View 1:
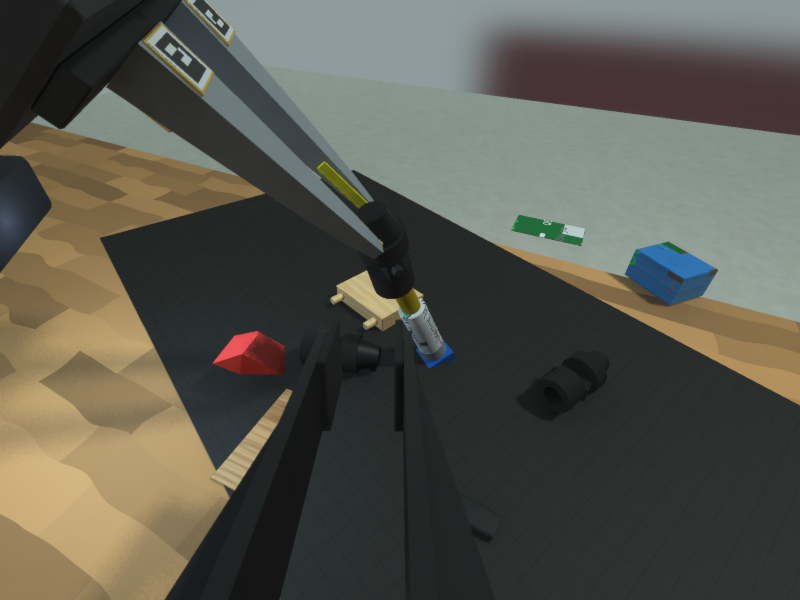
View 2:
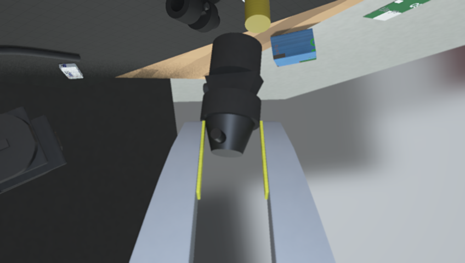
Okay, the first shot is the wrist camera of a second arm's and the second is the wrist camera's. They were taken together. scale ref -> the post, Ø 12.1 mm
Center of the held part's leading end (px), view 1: (394, 282)
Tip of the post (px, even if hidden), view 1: (400, 285)
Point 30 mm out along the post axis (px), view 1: (380, 248)
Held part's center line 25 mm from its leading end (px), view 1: (384, 250)
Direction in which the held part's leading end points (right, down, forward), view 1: [0.19, 0.59, 0.79]
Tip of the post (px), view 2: (257, 24)
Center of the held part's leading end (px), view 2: (237, 46)
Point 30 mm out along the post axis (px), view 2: (260, 77)
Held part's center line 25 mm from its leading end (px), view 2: (232, 97)
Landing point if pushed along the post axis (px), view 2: (237, 24)
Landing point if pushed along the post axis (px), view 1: (402, 297)

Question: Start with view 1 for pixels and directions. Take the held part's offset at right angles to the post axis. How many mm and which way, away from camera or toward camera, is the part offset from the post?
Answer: 9.5 mm toward the camera.

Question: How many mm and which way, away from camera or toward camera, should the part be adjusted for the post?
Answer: 9.5 mm away from the camera.

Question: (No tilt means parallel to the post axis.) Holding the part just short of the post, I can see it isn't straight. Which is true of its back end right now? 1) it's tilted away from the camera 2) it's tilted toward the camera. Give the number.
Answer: 2

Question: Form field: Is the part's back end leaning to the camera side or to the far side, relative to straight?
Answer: The back end leans 7° to the camera side.

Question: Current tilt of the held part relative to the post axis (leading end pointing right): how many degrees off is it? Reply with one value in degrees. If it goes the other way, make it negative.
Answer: -7

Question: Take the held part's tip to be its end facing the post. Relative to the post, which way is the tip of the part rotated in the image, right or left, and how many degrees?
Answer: Left, 7 degrees
